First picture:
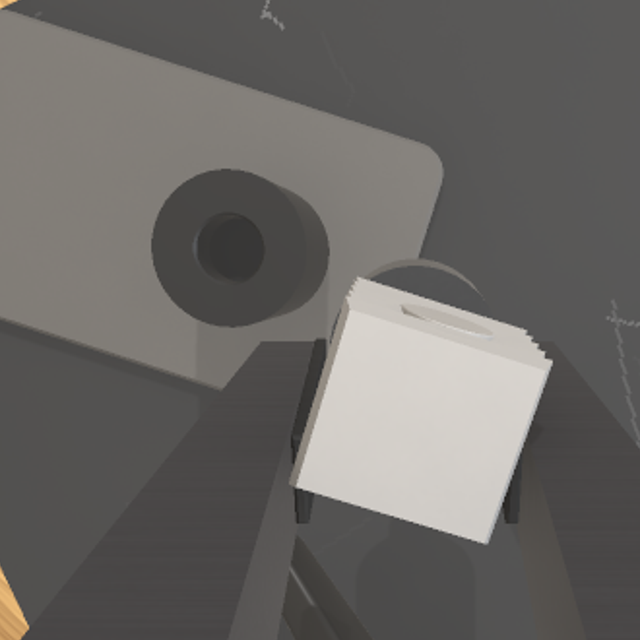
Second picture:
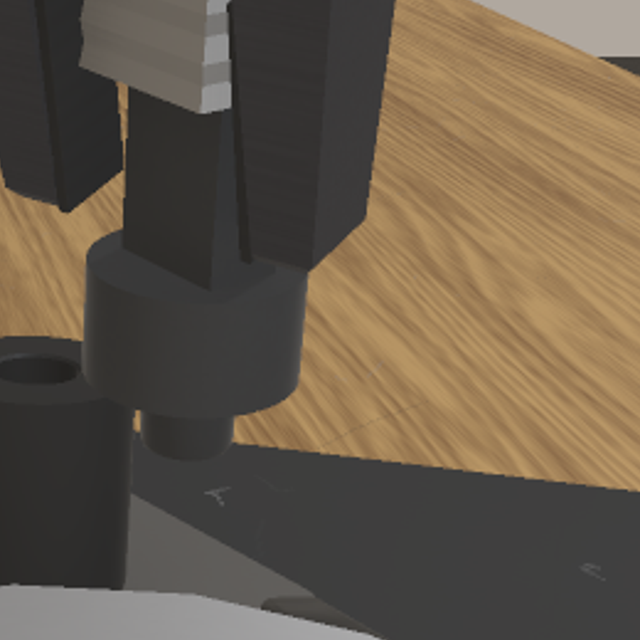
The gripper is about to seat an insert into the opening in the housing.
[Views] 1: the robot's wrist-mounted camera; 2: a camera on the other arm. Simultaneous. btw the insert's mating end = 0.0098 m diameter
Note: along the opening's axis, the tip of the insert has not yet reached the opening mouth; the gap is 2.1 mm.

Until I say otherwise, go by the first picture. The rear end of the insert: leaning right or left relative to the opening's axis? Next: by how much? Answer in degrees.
Right, 3°
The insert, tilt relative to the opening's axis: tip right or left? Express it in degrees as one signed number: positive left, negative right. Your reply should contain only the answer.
3
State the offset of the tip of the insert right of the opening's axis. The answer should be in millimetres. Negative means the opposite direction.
28.8
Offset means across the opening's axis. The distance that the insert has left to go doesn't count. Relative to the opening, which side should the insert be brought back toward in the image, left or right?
Left
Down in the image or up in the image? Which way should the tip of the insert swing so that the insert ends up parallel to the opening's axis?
Down
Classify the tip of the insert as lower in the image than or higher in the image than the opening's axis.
Lower
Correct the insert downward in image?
No
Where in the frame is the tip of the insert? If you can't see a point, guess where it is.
(414, 328)
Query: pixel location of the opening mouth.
(228, 249)
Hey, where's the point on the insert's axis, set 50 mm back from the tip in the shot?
(417, 404)
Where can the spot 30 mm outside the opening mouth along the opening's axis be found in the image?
(169, 244)
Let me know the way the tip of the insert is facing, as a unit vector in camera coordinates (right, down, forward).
[0.00, -0.21, 0.98]
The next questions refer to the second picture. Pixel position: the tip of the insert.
(186, 440)
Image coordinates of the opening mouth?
(35, 368)
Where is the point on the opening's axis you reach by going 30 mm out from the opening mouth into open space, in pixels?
(43, 118)
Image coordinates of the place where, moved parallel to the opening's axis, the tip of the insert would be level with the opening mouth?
(184, 458)
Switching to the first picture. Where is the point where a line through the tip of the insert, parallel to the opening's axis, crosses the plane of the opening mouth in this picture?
(414, 327)
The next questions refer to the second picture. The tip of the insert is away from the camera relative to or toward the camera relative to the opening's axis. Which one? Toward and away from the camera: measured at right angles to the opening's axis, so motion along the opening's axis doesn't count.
Toward
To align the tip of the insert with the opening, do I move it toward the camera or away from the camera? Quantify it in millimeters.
Away, 26.1 mm
